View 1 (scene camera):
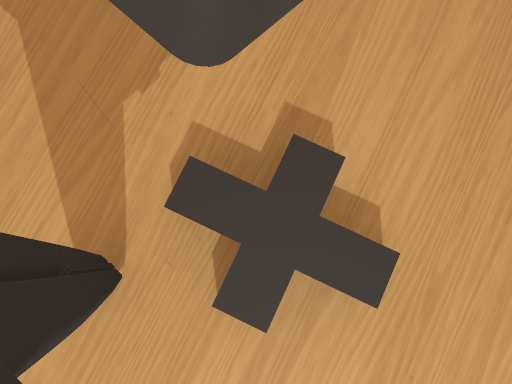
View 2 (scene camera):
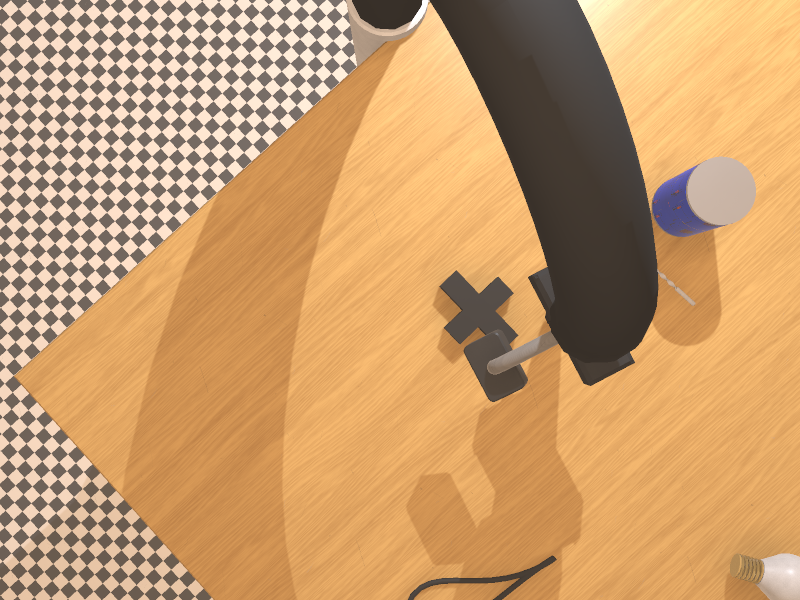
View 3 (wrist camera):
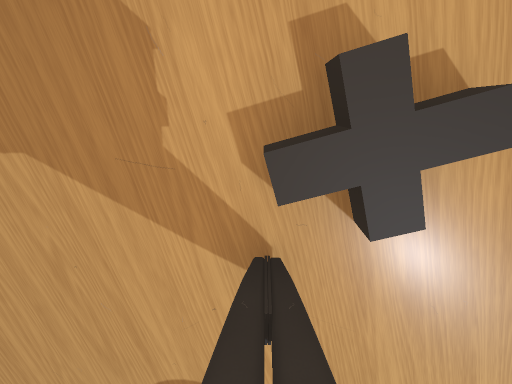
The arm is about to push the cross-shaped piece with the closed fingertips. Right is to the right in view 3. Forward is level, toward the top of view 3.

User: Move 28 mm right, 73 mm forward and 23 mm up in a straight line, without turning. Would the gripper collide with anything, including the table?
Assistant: Yes.
